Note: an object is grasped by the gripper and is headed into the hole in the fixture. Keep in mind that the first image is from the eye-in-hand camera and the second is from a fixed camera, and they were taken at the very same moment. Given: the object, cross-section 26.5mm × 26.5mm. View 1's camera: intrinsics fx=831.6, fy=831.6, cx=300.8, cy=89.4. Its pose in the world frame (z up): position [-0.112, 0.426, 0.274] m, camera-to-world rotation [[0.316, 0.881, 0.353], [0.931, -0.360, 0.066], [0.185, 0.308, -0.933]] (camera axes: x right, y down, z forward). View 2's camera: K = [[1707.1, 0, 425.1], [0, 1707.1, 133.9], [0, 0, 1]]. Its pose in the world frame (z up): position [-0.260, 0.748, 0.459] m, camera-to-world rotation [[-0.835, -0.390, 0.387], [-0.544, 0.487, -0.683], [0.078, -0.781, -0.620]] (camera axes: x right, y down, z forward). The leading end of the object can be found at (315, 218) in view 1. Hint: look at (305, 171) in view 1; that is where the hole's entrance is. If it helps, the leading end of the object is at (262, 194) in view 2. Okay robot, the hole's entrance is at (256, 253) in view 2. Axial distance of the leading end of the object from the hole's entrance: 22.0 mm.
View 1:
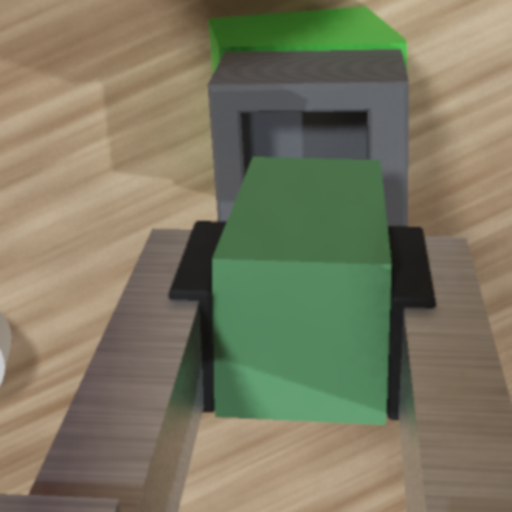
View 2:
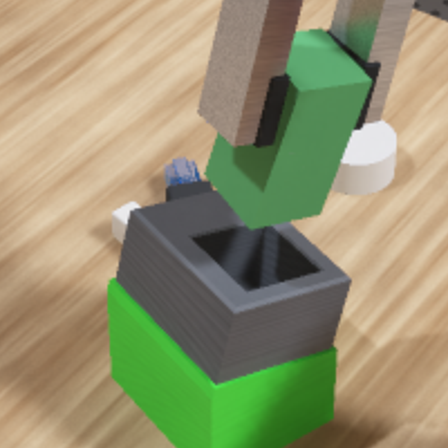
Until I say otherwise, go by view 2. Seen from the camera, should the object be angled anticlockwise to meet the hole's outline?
Yes
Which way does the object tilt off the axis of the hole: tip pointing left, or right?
left
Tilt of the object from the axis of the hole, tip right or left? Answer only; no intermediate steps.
left
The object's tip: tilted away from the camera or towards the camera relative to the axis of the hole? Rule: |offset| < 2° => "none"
away
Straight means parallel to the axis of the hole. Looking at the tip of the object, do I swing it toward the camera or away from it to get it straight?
Toward
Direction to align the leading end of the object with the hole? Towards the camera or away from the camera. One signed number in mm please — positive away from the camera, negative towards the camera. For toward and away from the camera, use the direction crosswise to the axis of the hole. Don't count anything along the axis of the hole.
1.5
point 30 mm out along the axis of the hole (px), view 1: (298, 232)
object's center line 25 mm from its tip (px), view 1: (309, 269)
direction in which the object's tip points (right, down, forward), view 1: [0.06, -0.22, 0.97]
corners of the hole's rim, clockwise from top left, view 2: (191, 236), (265, 218), (321, 269), (247, 290)
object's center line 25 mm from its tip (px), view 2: (285, 130)
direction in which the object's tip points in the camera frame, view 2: [-0.33, 0.78, 0.53]
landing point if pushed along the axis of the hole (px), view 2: (247, 253)
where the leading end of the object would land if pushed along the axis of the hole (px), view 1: (319, 175)
